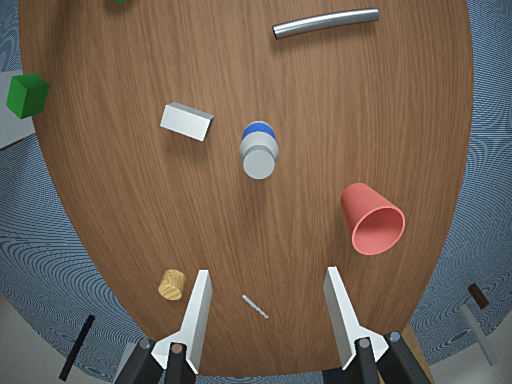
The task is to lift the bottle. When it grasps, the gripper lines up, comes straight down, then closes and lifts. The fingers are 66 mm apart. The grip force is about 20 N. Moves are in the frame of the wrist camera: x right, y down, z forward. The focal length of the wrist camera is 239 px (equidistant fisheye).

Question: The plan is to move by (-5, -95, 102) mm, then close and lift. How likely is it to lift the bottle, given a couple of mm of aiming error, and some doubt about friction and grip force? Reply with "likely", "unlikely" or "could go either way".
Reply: could go either way

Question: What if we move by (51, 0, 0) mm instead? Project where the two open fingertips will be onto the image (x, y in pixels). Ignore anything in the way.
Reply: (299, 280) and (398, 270)

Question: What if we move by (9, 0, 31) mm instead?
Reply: (231, 265) and (325, 262)
